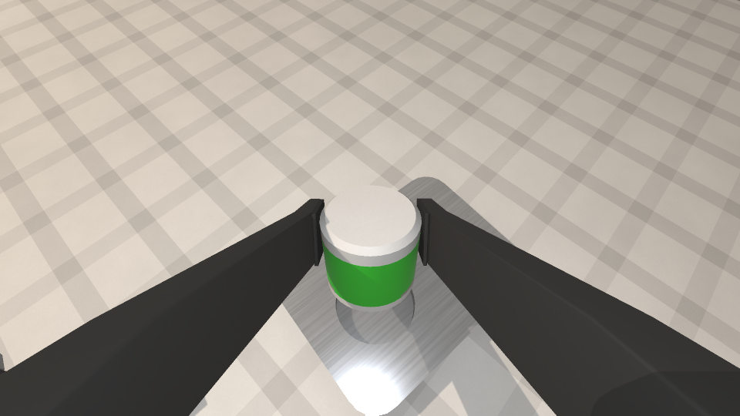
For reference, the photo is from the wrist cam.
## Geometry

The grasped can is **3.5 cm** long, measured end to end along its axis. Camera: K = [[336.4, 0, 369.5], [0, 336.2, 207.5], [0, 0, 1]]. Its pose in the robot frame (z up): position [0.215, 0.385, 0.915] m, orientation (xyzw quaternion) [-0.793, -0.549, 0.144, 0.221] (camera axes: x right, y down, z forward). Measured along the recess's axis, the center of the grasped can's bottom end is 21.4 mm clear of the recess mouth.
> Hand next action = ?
Tilt the grasped can's top 2.5 degrees to the right and 17.9 degrees toward the viewer, pivoting on its bottom. Shift the grasped can 3 mm to the right and 4 mm toward the viewer. Then guide it straight in.
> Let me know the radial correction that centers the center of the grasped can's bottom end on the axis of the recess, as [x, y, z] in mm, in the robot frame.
[5.1, 0.6, 0.0]
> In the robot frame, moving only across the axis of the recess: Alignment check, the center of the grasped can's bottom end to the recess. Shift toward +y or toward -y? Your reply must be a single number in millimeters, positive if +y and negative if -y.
1
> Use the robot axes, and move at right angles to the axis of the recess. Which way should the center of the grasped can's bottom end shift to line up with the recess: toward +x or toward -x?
+x
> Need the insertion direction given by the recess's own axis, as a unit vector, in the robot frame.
[0.00, 0.00, -1.00]
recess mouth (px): (375, 302)
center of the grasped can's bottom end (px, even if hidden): (370, 276)
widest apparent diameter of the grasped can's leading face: 75 px
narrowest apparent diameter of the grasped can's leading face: 61 px
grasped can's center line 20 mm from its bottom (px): (370, 242)
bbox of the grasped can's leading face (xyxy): [333, 248, 408, 309]
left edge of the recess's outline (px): (336, 299)
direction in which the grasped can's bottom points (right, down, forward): [0.01, 0.75, 0.66]
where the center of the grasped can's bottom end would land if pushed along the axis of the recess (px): (370, 292)
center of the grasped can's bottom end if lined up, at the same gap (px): (376, 287)
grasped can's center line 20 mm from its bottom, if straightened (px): (371, 257)
